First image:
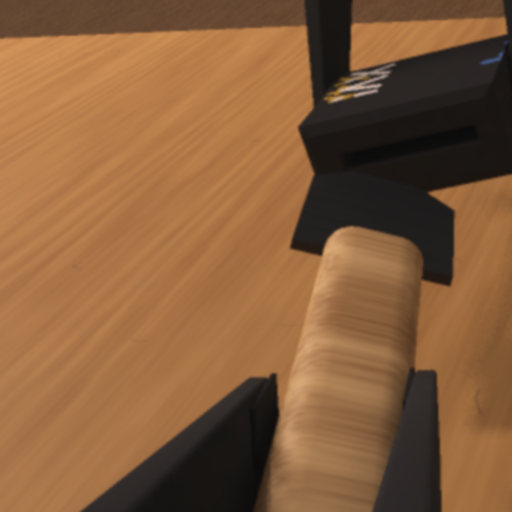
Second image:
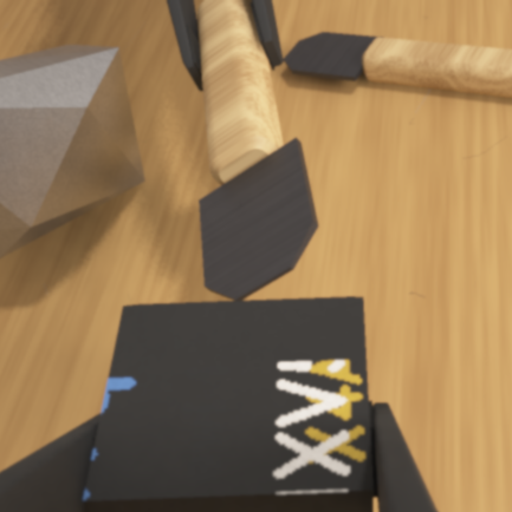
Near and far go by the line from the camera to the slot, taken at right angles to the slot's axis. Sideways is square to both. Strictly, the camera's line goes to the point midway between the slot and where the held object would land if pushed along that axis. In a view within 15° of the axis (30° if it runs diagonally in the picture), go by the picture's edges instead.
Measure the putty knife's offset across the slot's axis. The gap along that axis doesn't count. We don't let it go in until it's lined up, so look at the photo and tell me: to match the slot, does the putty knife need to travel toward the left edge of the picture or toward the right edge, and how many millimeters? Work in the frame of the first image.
Toward the right edge, 1.0 mm
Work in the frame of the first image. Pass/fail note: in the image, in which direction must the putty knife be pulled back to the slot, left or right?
Right
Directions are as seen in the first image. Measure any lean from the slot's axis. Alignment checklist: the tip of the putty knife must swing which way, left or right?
right
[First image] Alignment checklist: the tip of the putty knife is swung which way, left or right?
left
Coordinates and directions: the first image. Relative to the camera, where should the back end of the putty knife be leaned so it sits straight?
Away from the camera
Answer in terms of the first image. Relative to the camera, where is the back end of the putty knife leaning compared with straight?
Toward the camera
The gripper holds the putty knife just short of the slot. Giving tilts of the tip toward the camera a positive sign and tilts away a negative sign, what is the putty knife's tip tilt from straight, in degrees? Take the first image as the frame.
-4°
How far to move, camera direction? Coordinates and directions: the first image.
3.7 mm toward the camera.
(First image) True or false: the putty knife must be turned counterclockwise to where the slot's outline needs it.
True
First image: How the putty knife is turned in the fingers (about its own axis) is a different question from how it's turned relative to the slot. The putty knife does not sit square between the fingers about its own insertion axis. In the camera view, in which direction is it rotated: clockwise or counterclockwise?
Clockwise
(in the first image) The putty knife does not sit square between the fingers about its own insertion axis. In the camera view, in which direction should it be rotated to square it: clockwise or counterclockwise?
Counterclockwise
